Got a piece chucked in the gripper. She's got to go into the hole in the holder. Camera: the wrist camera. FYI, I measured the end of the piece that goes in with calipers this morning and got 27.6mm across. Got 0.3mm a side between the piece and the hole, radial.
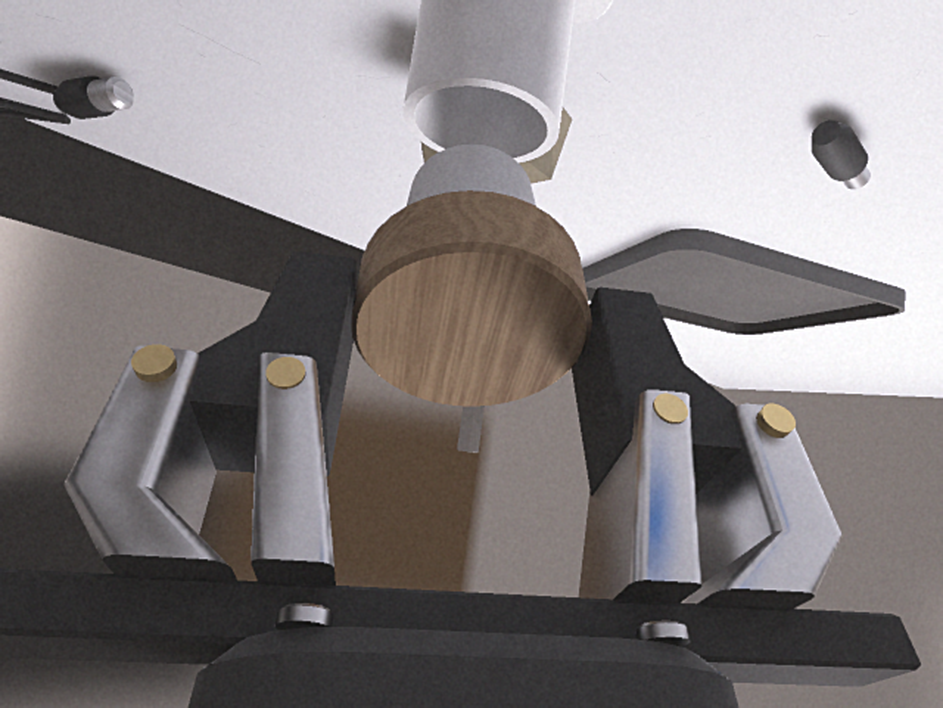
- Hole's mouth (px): [480, 126]
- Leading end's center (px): [471, 200]
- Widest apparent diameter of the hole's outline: 134 px
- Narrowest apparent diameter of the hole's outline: 71 px
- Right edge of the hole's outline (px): [546, 137]
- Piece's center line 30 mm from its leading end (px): [471, 305]
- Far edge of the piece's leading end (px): [467, 248]
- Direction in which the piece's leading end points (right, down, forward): [0.00, -0.76, 0.64]
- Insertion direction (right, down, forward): [0.14, -0.98, 0.14]
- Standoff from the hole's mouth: 17.0 mm
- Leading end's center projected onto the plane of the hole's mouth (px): [482, 123]
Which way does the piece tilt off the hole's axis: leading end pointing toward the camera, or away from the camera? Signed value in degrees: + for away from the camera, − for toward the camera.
33
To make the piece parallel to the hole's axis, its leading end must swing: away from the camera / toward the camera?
Toward
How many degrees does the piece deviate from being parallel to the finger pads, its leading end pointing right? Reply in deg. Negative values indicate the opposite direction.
0
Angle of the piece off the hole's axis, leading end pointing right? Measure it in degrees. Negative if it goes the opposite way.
-5
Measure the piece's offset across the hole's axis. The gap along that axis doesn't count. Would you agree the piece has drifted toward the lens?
Yes
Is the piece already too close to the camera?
Yes
